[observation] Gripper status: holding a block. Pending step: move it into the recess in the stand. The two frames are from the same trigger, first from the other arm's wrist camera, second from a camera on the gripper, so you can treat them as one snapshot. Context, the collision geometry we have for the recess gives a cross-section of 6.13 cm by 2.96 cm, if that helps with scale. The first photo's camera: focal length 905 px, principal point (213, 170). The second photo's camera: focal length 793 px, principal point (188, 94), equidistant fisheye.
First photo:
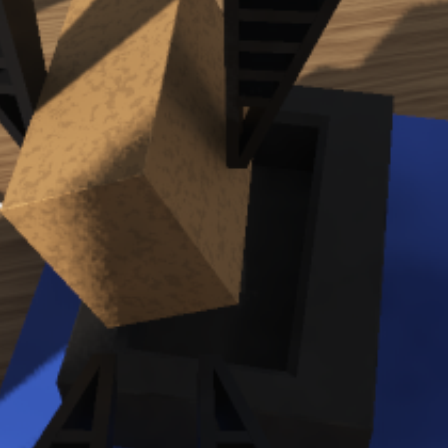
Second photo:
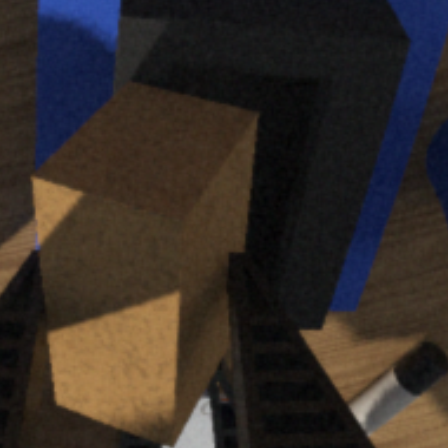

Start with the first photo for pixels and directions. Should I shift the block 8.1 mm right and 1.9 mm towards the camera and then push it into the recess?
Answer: Not yet. Tilt the block's rear end 24° right and 5° towards the camera, pivoting on its leading end. Twist it 5° clockwise, as seen from its rear end. Then make that move, and push it straight in.

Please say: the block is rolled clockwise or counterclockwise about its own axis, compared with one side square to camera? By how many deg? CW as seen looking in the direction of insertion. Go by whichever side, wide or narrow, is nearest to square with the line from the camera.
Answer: 31° clockwise
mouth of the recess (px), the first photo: (231, 221)
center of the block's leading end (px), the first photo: (190, 194)
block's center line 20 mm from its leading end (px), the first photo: (143, 126)
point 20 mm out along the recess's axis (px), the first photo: (231, 154)
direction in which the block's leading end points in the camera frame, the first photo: [0.42, 0.65, 0.64]
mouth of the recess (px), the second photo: (224, 202)
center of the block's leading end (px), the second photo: (186, 218)
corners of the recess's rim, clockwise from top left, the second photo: (169, 71), (321, 84), (267, 303), (143, 296)
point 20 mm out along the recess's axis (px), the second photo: (230, 268)
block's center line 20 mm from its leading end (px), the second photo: (144, 278)
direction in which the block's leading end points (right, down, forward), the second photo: [0.39, -0.44, 0.81]
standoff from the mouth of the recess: 6.4 mm
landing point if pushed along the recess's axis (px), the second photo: (185, 198)
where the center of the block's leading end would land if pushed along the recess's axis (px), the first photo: (191, 214)

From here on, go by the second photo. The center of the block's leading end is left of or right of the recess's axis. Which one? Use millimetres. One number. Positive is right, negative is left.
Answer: -8.1

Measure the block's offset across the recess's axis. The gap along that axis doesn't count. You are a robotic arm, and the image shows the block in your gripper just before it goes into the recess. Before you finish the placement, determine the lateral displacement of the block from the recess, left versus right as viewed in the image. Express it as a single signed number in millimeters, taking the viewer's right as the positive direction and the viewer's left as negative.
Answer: -8.1 mm
